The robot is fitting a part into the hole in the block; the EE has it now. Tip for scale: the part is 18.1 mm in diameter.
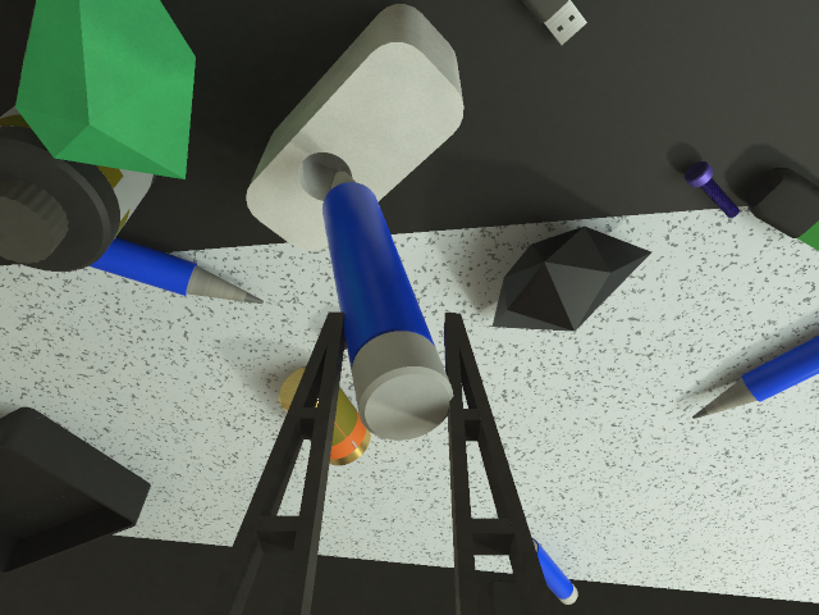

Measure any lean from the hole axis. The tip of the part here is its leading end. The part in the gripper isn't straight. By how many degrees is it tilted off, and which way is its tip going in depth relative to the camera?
11°, tip away from the camera
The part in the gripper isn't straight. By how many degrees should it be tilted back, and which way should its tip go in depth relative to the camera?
11°, tip toward the camera
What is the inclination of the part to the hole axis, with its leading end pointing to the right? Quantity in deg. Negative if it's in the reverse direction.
-9
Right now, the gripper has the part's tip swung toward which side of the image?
Left
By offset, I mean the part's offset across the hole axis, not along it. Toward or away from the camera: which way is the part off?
Toward the camera
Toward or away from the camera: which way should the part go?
Away from the camera
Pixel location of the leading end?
[339, 170]
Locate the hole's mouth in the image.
[325, 177]
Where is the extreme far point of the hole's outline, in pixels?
[320, 200]
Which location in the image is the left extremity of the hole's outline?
[298, 170]
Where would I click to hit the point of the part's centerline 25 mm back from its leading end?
[346, 194]
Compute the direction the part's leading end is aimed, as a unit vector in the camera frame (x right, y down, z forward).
[-0.19, -0.52, 0.83]
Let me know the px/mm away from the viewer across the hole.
2.3
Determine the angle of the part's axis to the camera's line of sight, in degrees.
20
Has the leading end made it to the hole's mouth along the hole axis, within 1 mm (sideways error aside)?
yes
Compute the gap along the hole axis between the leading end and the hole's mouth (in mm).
0
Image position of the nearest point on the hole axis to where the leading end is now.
[325, 178]
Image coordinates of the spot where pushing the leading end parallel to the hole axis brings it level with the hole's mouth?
[339, 169]
